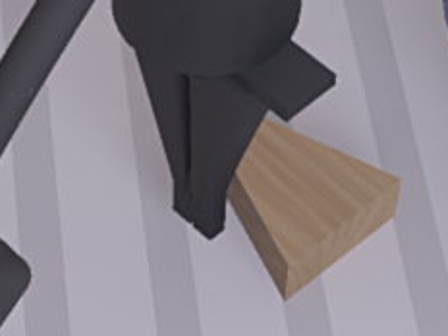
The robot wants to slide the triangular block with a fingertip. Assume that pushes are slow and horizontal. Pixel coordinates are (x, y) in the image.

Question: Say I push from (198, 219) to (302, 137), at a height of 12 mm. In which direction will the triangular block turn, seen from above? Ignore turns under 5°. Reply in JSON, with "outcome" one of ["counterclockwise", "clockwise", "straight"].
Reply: {"outcome": "clockwise"}

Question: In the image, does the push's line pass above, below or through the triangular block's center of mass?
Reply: Above it

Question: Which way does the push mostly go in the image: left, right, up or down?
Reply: right
